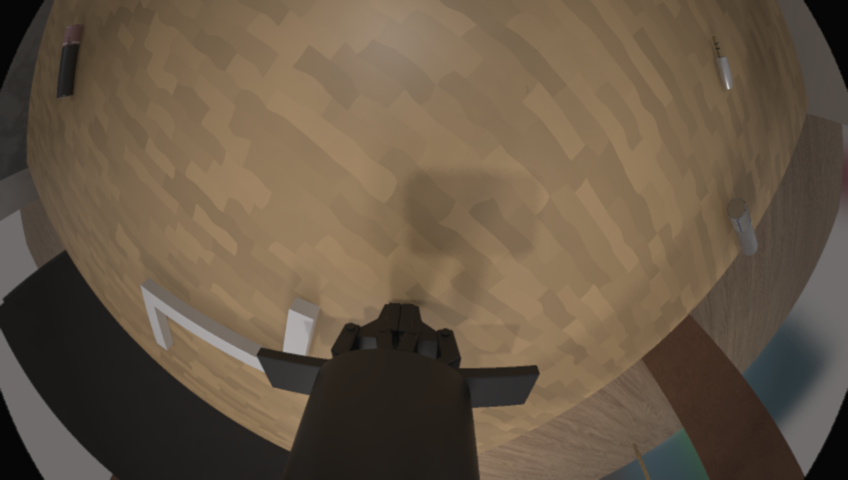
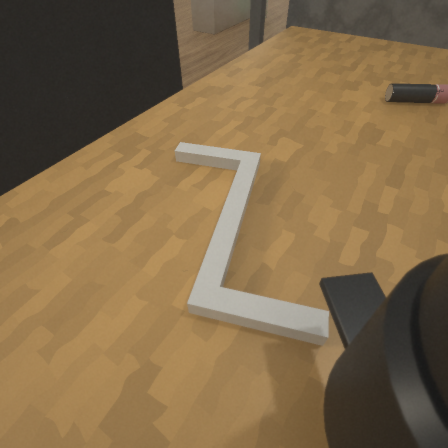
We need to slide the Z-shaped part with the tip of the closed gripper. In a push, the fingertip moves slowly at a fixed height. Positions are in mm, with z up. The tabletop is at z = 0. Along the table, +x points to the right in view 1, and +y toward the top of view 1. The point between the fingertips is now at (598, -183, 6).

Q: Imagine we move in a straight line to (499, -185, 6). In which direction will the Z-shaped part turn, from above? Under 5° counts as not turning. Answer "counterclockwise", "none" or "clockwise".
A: counterclockwise

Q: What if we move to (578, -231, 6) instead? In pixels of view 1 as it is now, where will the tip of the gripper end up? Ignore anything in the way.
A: (374, 370)

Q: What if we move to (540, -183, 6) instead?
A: (302, 312)

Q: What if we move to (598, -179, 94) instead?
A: (382, 474)

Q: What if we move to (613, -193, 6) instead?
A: (428, 333)

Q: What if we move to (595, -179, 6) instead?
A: (395, 313)
